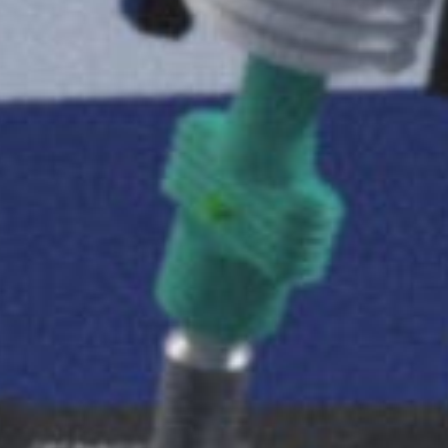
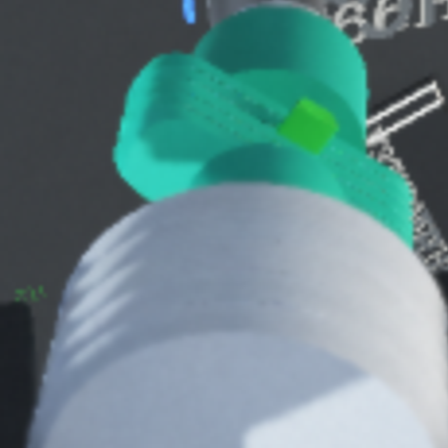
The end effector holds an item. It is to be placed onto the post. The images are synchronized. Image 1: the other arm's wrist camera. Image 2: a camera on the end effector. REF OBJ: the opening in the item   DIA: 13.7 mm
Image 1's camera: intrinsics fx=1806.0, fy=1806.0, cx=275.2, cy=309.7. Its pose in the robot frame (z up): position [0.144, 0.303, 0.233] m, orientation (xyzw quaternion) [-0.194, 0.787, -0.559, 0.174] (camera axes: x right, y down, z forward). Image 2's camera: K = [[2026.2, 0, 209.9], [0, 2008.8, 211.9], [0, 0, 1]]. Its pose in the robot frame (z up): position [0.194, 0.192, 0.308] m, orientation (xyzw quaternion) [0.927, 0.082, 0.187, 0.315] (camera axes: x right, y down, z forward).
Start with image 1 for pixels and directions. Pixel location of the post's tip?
[210, 335]
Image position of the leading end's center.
[217, 307]
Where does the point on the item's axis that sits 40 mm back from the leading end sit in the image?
[287, 68]
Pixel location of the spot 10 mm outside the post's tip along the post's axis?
[218, 278]
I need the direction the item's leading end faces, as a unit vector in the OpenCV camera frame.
[-0.26, 0.82, 0.51]
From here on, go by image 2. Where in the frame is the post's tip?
[276, 62]
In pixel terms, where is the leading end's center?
[276, 84]
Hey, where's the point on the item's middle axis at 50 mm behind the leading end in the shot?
[251, 370]
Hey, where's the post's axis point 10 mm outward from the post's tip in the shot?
[284, 106]
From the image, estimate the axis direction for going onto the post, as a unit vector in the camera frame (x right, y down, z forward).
[-0.06, -0.51, 0.86]
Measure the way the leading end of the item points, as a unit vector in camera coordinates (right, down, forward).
[0.07, -0.53, 0.85]
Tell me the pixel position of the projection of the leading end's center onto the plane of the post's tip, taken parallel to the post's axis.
[272, 62]
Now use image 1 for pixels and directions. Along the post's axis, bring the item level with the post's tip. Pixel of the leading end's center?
[212, 336]
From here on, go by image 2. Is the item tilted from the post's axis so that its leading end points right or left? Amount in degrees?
Right, 7.2°
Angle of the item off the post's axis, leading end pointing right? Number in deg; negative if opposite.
+7.2
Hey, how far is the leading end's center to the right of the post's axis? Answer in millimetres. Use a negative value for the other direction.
0
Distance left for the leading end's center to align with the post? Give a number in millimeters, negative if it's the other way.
0
